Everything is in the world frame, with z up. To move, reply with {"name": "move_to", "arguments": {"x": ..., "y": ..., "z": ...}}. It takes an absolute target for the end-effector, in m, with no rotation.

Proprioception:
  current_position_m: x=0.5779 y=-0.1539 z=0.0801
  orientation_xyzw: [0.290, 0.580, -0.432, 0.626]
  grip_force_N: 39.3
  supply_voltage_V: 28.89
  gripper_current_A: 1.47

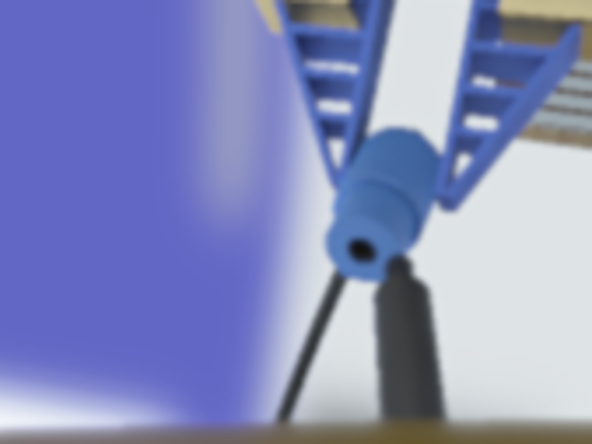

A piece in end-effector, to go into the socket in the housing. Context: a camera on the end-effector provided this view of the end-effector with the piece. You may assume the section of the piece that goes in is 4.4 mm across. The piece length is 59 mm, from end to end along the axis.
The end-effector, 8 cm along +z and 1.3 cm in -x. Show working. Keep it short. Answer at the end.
Now at x=0.5779 y=-0.1539 z=0.0801
Move by x=-0.0130 y=0.0000 z=0.0800
x: 0.5779 - 0.0130 = 0.5649
y: -0.1539 + 0.0000 = -0.1539
z: 0.0801 + 0.0800 = 0.1601
Answer: {"name": "move_to", "arguments": {"x": 0.5649, "y": -0.1539, "z": 0.1601}}
